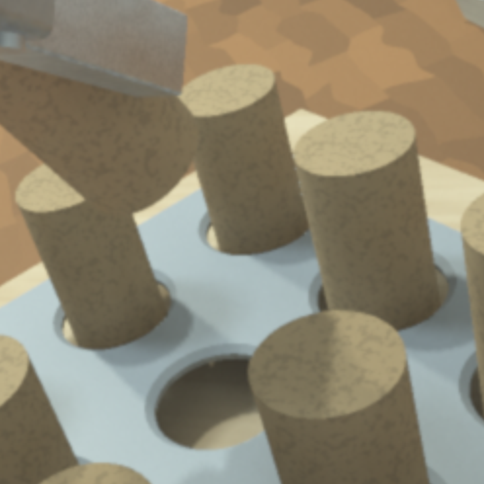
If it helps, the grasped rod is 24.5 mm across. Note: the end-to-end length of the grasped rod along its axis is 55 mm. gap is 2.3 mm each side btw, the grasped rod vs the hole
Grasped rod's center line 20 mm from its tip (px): (75, 93)
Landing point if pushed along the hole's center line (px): (219, 396)
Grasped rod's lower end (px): (139, 156)
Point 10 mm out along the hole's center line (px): (205, 360)

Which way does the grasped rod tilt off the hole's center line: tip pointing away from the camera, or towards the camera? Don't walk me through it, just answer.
Away

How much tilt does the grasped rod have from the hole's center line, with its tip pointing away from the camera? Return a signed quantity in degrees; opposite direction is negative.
16

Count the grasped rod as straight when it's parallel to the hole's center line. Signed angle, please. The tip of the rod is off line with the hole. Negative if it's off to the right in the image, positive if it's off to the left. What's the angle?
-20°

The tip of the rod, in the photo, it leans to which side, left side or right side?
right

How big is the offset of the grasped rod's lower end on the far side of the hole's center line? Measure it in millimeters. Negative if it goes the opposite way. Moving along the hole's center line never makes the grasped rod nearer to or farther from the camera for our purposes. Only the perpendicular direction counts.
-1
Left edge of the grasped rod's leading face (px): (85, 192)
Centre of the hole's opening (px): (217, 394)
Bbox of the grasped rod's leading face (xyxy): [83, 100, 198, 215]
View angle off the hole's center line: 48°
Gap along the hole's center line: 61 mm
